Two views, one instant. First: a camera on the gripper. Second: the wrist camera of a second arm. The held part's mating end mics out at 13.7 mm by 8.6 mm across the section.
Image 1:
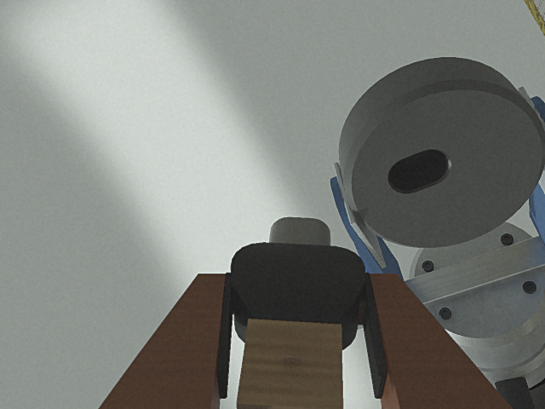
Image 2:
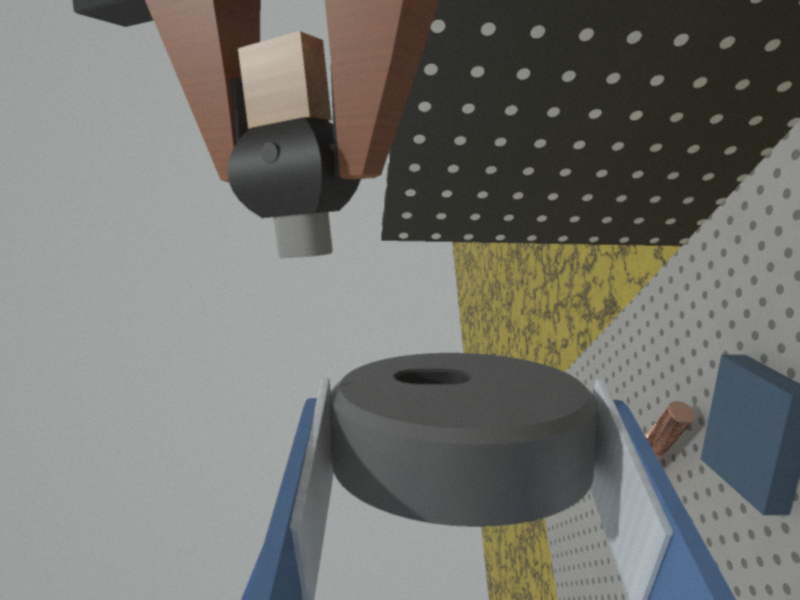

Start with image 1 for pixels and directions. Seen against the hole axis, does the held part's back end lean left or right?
left
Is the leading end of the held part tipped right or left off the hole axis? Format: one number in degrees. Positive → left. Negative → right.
-5
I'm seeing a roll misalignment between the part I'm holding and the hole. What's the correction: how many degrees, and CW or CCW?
26° CCW
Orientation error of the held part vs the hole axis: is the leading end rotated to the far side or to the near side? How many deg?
near side, 1°
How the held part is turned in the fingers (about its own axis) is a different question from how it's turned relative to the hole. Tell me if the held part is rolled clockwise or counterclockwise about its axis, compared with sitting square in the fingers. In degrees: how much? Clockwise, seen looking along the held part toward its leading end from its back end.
0°
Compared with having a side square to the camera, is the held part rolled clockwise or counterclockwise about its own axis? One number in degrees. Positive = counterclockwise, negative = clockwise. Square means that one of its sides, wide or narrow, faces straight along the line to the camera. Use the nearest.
1
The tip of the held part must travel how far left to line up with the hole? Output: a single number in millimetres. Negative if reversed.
-31.1
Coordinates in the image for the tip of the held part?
(300,231)
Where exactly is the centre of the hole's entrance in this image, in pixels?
(419,172)
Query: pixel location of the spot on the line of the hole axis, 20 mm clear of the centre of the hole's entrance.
(437,218)
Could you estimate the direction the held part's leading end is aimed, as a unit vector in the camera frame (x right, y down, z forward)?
[0.08, -0.62, 0.78]
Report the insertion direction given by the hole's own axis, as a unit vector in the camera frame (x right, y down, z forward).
[0.00, -0.59, 0.81]
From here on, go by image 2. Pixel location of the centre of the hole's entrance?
(432,376)
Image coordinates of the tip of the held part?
(305,255)
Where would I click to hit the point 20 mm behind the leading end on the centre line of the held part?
(295,167)
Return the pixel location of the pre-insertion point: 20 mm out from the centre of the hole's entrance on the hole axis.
(433,282)
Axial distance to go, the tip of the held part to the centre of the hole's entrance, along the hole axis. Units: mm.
24.5 mm
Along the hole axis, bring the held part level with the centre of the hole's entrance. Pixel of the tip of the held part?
(308,358)
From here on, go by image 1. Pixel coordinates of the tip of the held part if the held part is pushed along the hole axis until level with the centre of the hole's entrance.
(296,172)
